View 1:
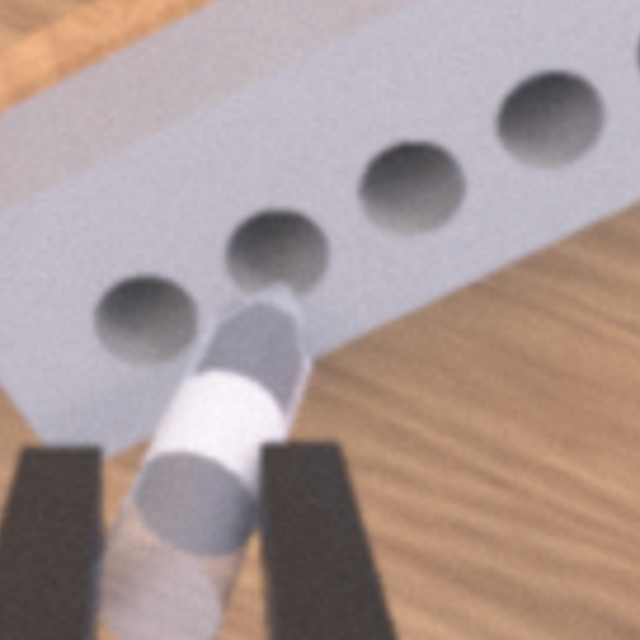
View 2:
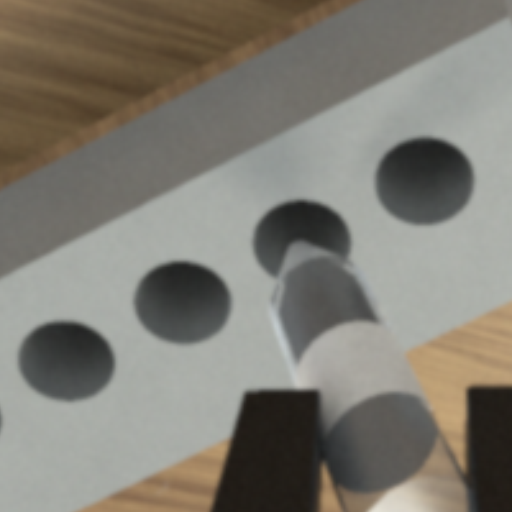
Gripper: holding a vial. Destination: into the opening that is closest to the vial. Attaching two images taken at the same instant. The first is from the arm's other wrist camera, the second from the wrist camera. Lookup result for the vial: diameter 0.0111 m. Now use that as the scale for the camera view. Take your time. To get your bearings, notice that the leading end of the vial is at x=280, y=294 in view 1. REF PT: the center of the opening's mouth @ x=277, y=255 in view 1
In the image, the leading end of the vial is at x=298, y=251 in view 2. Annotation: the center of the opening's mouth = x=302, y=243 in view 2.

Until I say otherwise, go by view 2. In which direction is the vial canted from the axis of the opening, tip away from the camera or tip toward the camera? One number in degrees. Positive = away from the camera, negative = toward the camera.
2

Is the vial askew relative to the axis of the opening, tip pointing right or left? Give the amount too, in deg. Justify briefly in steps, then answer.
Tip at x=298, y=251
30 mm back along its center line: x=371, y=420
If it were straight, that would be at x=277, y=432
The difference has a component of 92.4 px right
At about 10.48 px/mm, that's 92.4 / 10.48 = 8.8 mm
Its back end leans asin(8.8 / 30) = 17° that way, so its tip points left
Answer: left, 17°

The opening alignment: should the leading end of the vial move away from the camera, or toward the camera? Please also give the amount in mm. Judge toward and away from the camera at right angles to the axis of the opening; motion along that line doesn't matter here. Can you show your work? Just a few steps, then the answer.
View 2: tip at x=298, y=251, opening at x=302, y=243
View 1: tip at x=280, y=294, opening at x=277, y=255
Let g be the gap along the axis, d the offset away from view 2's camera, and s the offset to the right in view 2
s ≈ -0.3 mm
In view 2 it looks 1.0 mm out along the axis: 0.55 g + 0.84 d = 1.0
In view 1 it looks 4.1 mm out along the axis: 0.53 g - 0.82 d - 0.21 s = 4.1
Solving: g = 4.7 mm, d = -1.9 mm
Answer: away, 1.9 mm
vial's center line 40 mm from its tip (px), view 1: x=171, y=560
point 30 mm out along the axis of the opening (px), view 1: x=300, y=434
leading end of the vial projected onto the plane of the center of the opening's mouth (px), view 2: x=301, y=229
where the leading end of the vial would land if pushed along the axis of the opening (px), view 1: x=277, y=270
